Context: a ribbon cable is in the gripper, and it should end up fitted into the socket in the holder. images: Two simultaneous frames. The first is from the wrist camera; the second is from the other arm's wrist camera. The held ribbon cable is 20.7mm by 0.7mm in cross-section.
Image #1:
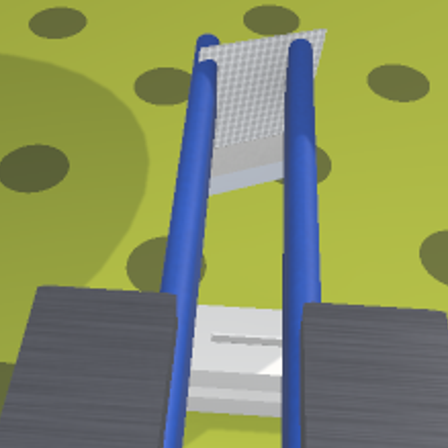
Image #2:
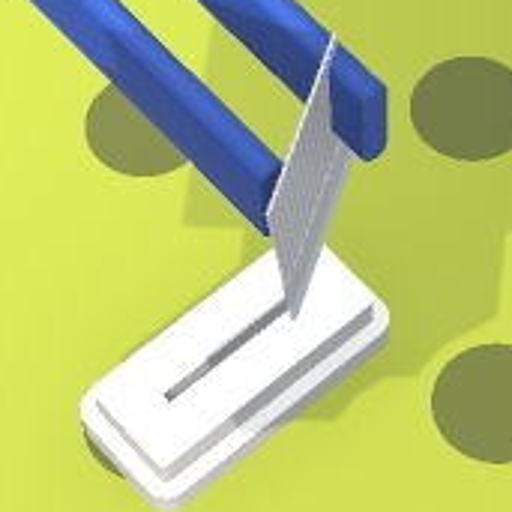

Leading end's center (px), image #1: (236, 187)
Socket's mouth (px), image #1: (273, 341)
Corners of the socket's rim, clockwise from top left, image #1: (213, 333), (334, 341), (334, 348), (212, 340)
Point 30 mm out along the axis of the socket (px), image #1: (285, 223)
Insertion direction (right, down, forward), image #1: [-0.02, 0.77, 0.64]
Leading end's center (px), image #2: (323, 236)
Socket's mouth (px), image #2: (234, 343)
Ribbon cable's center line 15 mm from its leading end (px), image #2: (312, 180)
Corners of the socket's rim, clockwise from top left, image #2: (162, 393), (297, 288), (304, 295), (169, 401)
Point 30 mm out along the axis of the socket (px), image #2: (219, 223)
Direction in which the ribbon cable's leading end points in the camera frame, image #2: [0.06, 0.38, 0.92]
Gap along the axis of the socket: 28.9 mm
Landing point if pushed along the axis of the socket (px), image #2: (328, 351)
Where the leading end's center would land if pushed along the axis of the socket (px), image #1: (231, 300)
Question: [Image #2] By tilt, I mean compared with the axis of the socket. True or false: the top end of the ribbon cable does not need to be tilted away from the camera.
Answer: False
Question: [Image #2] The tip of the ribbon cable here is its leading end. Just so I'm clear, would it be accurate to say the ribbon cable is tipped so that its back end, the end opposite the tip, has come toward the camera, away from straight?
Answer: Yes
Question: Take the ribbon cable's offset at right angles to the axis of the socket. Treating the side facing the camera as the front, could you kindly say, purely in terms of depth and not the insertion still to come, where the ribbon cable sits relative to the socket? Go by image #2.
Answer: In front of it
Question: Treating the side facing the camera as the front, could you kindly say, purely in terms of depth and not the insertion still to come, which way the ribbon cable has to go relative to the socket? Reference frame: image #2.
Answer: Toward the back
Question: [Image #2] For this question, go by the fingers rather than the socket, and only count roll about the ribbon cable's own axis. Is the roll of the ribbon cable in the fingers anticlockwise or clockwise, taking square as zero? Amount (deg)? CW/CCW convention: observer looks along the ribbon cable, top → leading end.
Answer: 30° anticlockwise
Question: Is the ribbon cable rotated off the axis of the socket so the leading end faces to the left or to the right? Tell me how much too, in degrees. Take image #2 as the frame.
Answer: 4° right
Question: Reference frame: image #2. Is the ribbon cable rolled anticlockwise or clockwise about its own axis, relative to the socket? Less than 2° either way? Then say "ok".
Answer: Anticlockwise
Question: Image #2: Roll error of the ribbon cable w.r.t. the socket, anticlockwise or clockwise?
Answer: Anticlockwise
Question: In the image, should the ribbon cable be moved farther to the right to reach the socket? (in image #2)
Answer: No
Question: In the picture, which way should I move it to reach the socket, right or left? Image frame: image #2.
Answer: left
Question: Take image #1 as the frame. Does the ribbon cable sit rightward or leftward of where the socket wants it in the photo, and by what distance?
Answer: Leftward, 8.1 mm
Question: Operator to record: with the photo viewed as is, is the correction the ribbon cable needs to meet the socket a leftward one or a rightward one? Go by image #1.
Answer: Rightward
